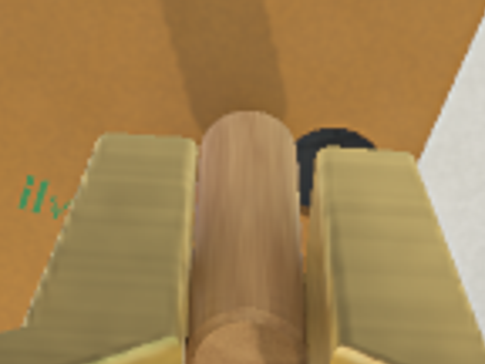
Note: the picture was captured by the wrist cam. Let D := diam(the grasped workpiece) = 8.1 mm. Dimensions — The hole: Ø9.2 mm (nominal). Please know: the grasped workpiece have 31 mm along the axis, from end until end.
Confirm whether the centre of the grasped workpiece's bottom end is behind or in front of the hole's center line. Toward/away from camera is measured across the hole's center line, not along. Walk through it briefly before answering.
Tip at [248, 151], hole at [331, 175]
Gap along the axis ≈ 2.1 mm
Pushed straight in, it lands at [248, 140]
Its miss has a component of 39.3 px toward the viewer
Scale that way ≈ 10.42 px/mm
Offset = 39.3 / 10.42 = 3.8 mm
=> In front

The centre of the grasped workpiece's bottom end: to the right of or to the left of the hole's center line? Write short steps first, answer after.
Tip at [248, 151], hole at [331, 175]
Gap along the axis ≈ 2.1 mm
Pushed straight in, it lands at [248, 140]
Its miss has a component of 81.6 px to the left
Scale that way ≈ 11.68 px/mm
Offset = 81.6 / 11.68 = 7.0 mm
=> Left

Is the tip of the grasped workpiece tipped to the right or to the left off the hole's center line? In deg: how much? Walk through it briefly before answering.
Tip at [248, 151]
20 mm back along its center line: [247, 276]
If it were straight, that would be at [247, 276]
The difference has a component of 0.0 px to the left
At about 13.97 px/mm, that's 0.0 / 13.97 = 0.0 mm
Its rear end leans asin(0.0 / 20) = 0° that way
=> 0°

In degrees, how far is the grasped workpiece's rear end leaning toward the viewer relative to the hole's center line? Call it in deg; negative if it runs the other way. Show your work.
If it were straight, the grasped workpiece would be seen about 27° from end-on
It's seen about 27° from end-on
Its rear end leans 27 - 27 = 0°
=> 0
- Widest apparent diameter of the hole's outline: 107 px
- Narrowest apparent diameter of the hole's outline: 94 px
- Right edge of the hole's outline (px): [385, 173]
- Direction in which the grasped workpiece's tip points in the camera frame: [-0.01, -0.46, 0.89]
